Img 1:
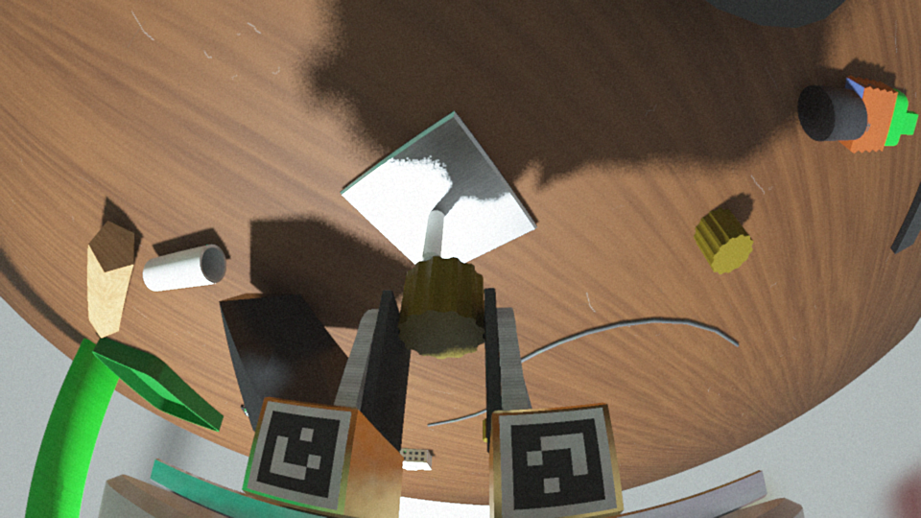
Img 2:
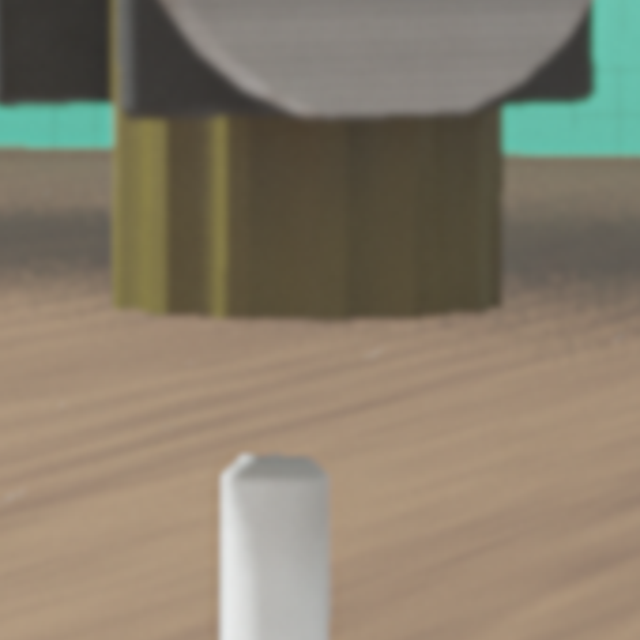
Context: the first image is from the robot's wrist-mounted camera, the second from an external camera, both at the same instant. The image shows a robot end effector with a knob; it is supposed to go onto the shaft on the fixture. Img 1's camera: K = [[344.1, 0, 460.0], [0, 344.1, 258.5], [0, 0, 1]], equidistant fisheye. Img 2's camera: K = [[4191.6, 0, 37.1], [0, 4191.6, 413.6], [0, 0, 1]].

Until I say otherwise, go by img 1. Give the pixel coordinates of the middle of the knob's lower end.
(444, 284)

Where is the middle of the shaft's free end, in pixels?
(431, 261)

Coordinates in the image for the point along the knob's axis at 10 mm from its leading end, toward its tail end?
(442, 317)

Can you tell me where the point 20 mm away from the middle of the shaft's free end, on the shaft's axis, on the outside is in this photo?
(424, 325)

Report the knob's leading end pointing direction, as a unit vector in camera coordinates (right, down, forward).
[0.02, -0.69, 0.72]

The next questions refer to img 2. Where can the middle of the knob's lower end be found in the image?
(306, 306)

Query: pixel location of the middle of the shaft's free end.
(277, 458)

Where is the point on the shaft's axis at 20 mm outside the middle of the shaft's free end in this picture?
(278, 57)

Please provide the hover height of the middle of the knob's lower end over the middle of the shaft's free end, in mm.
7.9

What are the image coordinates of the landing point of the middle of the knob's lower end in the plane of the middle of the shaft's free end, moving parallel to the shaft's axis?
(305, 466)

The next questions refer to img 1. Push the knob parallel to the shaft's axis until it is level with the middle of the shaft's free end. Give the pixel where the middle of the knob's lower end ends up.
(446, 261)

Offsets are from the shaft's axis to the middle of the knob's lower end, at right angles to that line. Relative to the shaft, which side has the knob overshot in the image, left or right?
Right

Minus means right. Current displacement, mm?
-3.9 mm

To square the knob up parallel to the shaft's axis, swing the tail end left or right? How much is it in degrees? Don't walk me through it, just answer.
0 degrees

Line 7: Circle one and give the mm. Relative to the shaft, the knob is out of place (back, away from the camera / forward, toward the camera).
Forward, toward the camera, 0.6 mm
